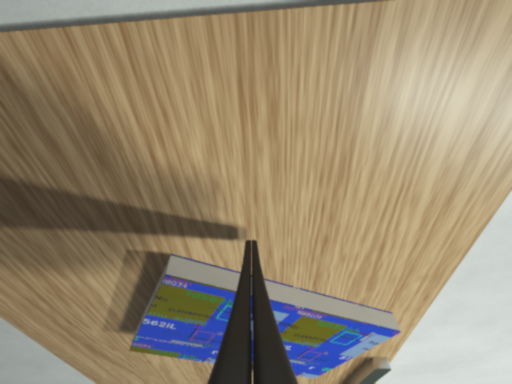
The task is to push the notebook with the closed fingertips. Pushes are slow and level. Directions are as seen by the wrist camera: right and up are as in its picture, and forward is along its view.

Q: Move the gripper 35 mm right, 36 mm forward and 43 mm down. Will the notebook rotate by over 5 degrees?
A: Yes.
